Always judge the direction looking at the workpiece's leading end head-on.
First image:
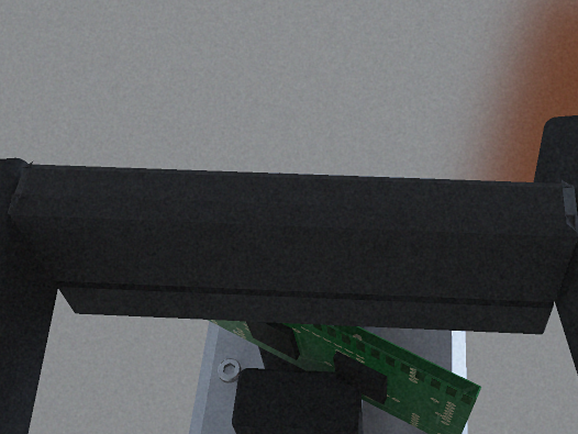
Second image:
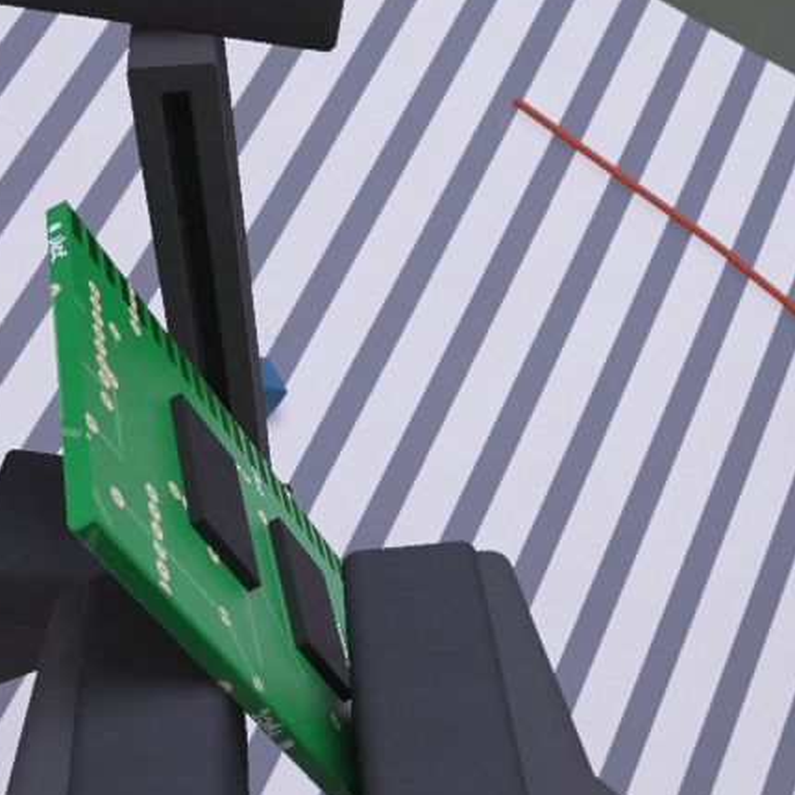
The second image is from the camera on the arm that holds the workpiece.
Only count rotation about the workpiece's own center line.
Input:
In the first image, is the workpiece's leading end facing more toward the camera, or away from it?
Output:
toward
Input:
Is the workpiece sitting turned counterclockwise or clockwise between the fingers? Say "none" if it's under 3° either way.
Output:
clockwise
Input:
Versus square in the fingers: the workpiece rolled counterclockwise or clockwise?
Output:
clockwise
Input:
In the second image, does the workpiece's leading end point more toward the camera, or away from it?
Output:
away
